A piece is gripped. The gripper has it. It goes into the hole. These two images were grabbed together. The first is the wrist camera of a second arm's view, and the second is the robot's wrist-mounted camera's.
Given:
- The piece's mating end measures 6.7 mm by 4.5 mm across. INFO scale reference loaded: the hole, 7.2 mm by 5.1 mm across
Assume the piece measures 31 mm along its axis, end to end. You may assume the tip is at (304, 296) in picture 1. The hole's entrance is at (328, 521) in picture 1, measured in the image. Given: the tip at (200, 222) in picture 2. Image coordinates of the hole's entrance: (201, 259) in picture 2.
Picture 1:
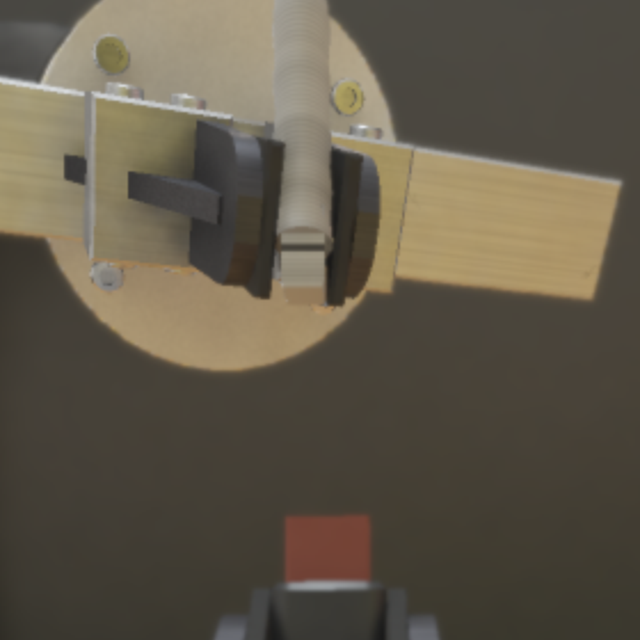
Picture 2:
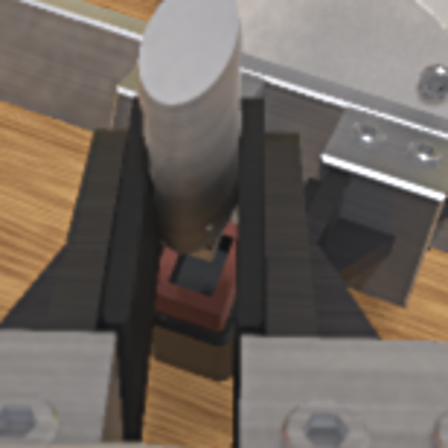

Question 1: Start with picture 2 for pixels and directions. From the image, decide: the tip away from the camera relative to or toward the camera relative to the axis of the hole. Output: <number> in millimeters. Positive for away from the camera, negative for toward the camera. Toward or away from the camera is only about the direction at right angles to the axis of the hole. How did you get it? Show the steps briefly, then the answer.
Picture 2: tip at (200, 222), hole at (201, 259)
Picture 1: tip at (304, 296), hole at (328, 521)
Let g be the gap along the axis, d the offset away from picture 2's camera, and s the offset to the right in picture 2
s ≈ 0.1 mm
In picture 2 it looks 3.2 mm out along the axis: 0.34 g + 0.94 d = 3.2
In picture 1 it looks 24.2 mm out along the axis: 1.0 g + 0.09 d + 0.04 s = 24.2
Solving: g = 24.7 mm, d = -5.5 mm
Answer: -5.5
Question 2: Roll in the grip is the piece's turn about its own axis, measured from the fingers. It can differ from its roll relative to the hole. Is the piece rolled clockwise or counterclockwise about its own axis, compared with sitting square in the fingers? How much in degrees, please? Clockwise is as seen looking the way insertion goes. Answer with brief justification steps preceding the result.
Across its tip, its midline runs from (178, 215) to (222, 229)
Square in the fingers, that would run from (177, 221) to (223, 222)
So it's rolled about 18° clockwise
Answer: Clockwise, 18 deg
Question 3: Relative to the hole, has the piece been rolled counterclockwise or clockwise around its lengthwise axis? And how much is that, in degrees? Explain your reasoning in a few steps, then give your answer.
Across its tip, its midline runs from (178, 215) to (222, 229)
Matched to the hole, that would run from (178, 215) to (222, 229)
So it's rolled about 0°
Answer: 0 deg
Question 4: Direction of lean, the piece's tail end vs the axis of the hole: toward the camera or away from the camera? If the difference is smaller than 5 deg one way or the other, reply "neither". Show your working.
If it were straight, the piece would be seen about 22° from end-on
It's seen about 22° from end-on
Its tail end leans 22 - 22 = 0°
Answer: neither
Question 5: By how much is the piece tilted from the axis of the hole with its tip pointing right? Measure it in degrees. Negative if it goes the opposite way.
0
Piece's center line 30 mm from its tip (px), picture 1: (301, 15)
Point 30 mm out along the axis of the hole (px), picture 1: (323, 228)
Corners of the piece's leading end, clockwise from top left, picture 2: (190, 185), (234, 199), (210, 260), (166, 245)
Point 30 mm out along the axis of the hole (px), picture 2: (193, 139)
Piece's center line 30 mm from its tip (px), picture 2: (189, 46)
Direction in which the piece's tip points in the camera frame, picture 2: [0.01, 0.41, 0.91]
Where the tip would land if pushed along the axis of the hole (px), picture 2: (205, 308)
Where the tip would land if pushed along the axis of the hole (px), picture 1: (307, 526)
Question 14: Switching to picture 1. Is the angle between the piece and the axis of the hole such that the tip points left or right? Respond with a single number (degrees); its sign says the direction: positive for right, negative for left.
0
